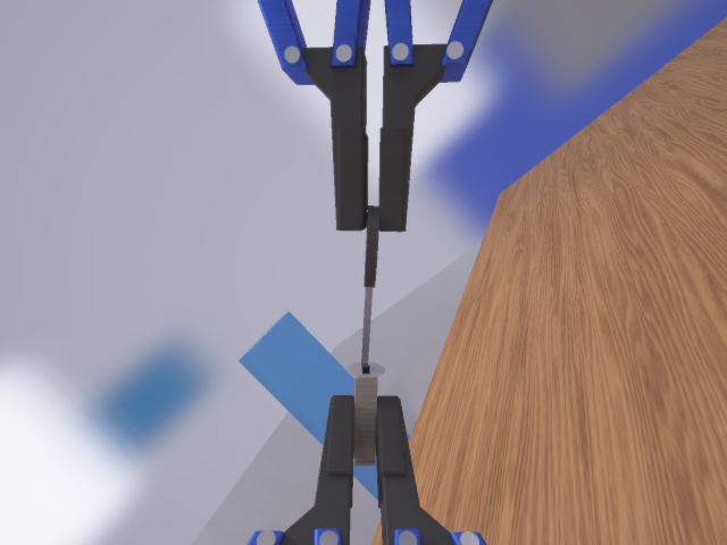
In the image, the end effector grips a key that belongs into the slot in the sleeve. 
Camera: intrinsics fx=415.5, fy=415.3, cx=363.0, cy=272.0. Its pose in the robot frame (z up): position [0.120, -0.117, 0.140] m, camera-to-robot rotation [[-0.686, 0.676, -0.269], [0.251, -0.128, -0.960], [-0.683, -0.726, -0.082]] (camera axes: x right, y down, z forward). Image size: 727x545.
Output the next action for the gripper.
Tilt the key's back end 5° away from the viewer, pivoting on its leading end. Move the key 1 mm to the right and 2 mm toward the viewer. Then slide it straight in.
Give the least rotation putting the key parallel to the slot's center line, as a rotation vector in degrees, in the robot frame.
[4, 0, 4]
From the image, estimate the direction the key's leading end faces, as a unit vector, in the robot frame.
[0.61, -0.40, -0.68]
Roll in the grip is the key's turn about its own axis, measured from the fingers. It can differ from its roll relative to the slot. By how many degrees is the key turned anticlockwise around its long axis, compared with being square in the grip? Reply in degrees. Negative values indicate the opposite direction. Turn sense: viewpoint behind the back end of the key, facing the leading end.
6
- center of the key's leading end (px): [364, 365]
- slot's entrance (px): [366, 369]
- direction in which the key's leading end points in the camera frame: [-0.05, 0.96, 0.28]
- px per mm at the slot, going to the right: 2.8
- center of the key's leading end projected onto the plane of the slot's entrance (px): [364, 367]
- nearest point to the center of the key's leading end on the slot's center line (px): [366, 367]
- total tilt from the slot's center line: 6°
